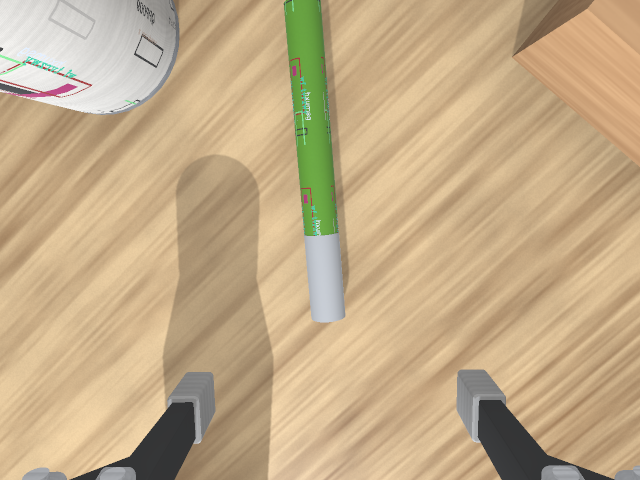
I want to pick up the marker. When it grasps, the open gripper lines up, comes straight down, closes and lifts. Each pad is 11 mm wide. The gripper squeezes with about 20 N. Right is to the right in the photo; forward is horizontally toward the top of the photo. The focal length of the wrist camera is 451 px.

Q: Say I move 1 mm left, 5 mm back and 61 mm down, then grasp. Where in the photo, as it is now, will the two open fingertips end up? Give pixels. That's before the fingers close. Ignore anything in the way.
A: (248, 337) and (415, 335)

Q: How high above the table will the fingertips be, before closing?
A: 25 mm

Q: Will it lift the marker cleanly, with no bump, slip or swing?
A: No.

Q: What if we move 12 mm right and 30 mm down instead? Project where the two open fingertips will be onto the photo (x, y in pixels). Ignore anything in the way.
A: (268, 353) and (466, 351)

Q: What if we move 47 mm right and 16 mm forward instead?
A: (371, 344) and (621, 342)

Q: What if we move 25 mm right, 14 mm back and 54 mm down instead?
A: (307, 364) and (480, 363)
